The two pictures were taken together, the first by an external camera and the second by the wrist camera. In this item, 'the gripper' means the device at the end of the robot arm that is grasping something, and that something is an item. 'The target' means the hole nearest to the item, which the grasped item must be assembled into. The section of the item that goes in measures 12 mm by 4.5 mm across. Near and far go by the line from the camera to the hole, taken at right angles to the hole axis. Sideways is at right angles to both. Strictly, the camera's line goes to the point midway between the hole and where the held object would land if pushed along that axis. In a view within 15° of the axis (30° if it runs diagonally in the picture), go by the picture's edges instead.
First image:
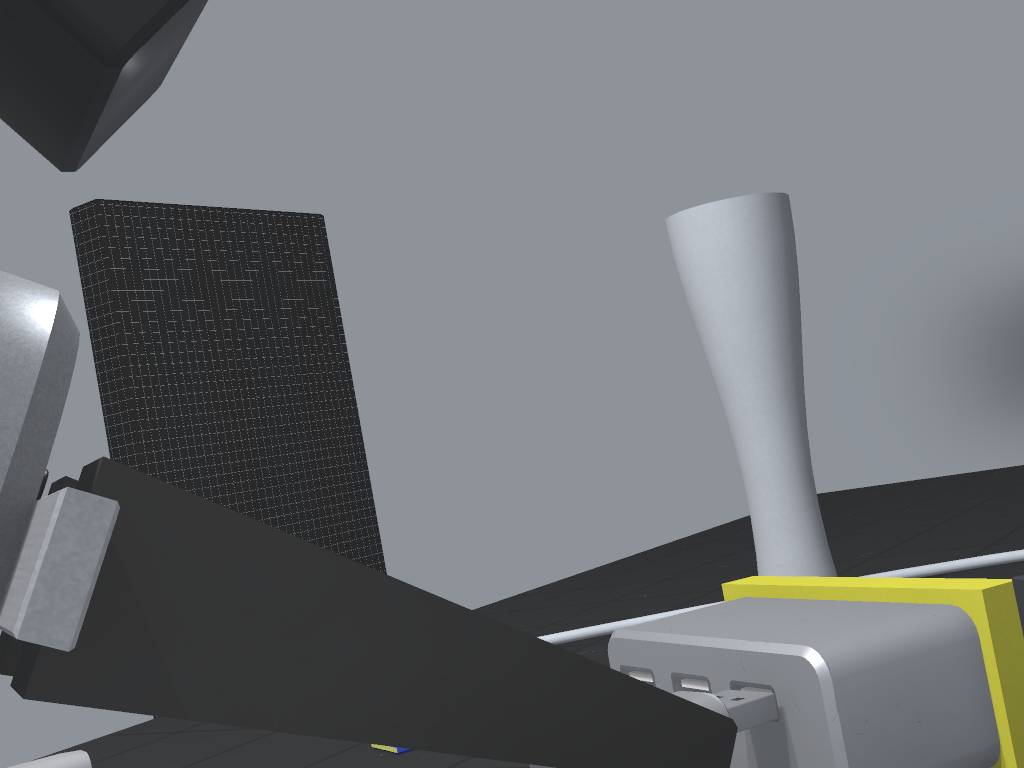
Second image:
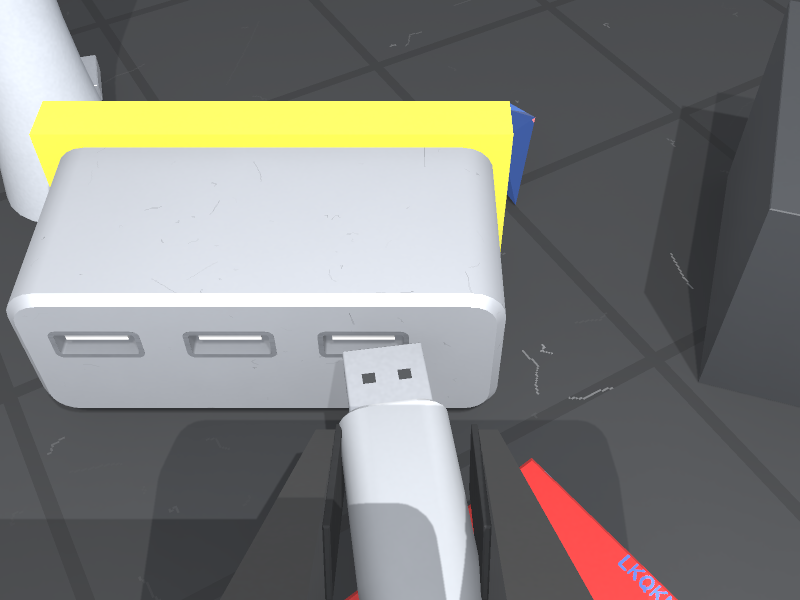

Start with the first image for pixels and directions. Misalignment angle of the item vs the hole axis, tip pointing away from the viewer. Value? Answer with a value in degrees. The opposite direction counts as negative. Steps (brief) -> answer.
If it were straight, the item would be seen about 58° from end-on
It's seen about 49° from end-on
Its rear end leans 58 - 49 = 9° toward the viewer, so its tip points away from the viewer
So: 9
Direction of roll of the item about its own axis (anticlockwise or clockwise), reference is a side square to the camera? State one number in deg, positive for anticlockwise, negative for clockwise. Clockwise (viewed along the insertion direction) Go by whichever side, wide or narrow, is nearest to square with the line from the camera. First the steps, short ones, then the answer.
Across its tip, its midline runs from (750, 690) to (755, 716)
Square to the camera, that would run from (748, 691) to (757, 716)
So it's rolled about 15° clockwise
So: -15
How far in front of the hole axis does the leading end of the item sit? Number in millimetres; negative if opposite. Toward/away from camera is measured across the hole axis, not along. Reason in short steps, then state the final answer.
The first image: tip at (753, 703), hole at (754, 700)
The second image: tip at (382, 355), hole at (363, 344)
Let g be the gap along the axis, d the offset away from the first image's camera, and s the offset downward in the first image
s ≈ 0.5 mm
In the first image it looks 0.3 mm out along the axis: 0.84 g + 0.54 d = 0.3
In the second image it looks 2.9 mm across the axis (right is positive): -0.95 d + 0.3 s = 2.9
Solving: g = 2.2 mm, d = -2.9 mm
So: 2.9
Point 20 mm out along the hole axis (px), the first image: (659, 728)
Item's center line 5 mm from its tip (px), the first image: (732, 710)
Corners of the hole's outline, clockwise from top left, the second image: (322, 335), (403, 335), (403, 354), (324, 354)
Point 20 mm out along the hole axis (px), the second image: (359, 458)
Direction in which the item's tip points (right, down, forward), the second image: [-0.15, -0.74, 0.66]
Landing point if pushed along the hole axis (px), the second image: (382, 343)
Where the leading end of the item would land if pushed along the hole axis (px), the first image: (763, 700)
